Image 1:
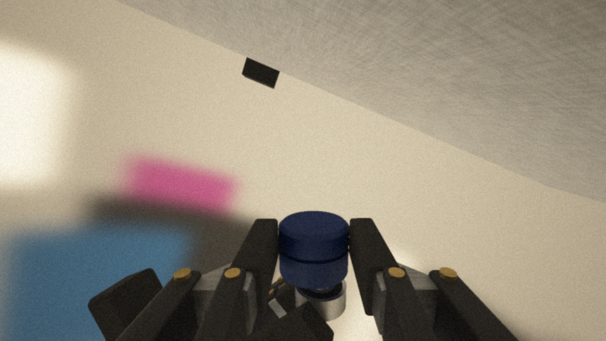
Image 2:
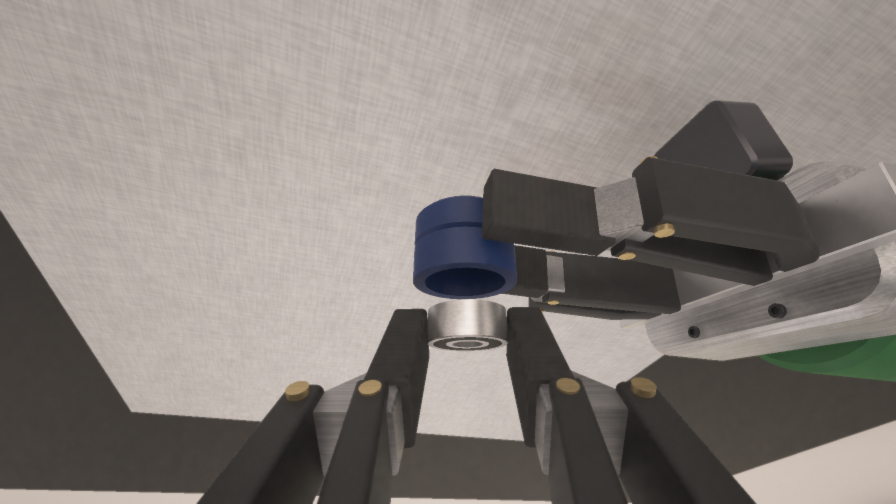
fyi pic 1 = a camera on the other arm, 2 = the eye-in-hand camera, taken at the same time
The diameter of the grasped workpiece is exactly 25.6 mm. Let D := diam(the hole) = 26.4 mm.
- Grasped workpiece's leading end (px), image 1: x=320, y=283
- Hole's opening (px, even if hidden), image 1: x=313, y=266
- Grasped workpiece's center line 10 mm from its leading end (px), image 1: x=320, y=301
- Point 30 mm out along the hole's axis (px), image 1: x=313, y=319
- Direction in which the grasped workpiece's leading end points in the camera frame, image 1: [0.00, -0.98, -0.18]
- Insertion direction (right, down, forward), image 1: [0.00, -0.98, -0.18]
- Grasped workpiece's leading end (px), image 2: x=466, y=311
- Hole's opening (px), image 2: x=465, y=283
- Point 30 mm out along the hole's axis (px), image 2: x=466, y=380
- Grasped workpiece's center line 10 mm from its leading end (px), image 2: x=467, y=342
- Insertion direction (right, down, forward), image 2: [-0.01, -0.91, 0.42]
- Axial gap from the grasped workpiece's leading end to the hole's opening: 8 mm
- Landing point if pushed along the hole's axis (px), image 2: x=466, y=287
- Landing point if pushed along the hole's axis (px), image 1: x=320, y=268
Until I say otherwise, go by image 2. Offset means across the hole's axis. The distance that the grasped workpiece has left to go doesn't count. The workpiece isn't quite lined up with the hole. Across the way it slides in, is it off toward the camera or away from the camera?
away
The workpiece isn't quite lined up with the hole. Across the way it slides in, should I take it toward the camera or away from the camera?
toward
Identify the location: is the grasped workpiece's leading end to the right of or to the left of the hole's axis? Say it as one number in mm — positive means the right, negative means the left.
0
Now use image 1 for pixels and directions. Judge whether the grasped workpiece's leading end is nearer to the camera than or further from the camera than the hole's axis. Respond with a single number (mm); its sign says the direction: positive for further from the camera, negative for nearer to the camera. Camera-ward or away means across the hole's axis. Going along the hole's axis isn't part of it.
-1
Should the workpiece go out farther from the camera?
Yes
